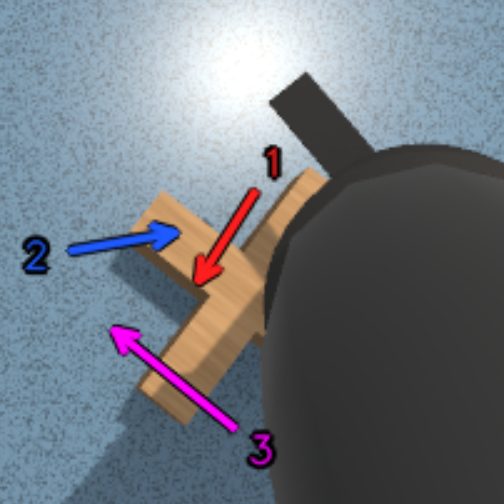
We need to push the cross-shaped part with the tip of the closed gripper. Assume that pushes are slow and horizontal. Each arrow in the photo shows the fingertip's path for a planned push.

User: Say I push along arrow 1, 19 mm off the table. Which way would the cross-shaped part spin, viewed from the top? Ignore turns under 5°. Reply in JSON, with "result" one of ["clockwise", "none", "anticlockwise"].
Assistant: {"result": "anticlockwise"}
